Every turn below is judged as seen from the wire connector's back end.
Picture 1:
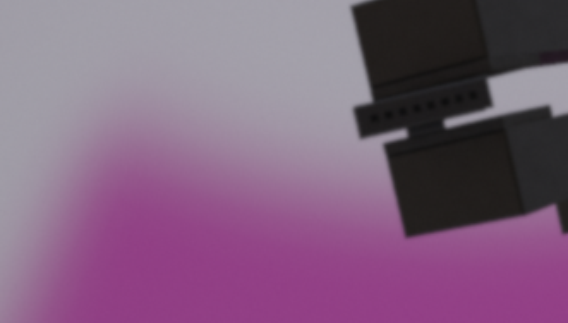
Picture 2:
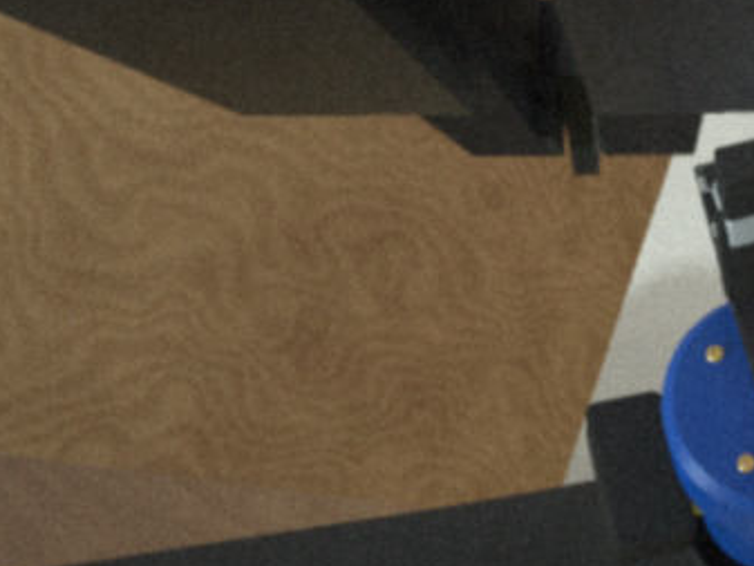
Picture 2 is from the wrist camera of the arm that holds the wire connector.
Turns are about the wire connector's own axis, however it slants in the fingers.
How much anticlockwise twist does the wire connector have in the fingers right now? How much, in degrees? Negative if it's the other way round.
0
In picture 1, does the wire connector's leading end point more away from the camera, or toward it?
toward
